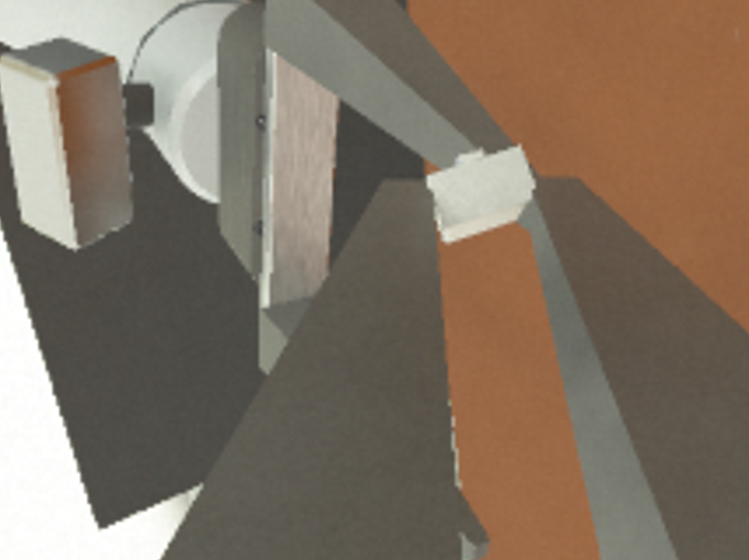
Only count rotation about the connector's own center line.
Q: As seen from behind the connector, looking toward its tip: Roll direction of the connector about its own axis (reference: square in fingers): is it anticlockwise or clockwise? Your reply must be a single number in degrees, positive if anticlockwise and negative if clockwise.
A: 17.2
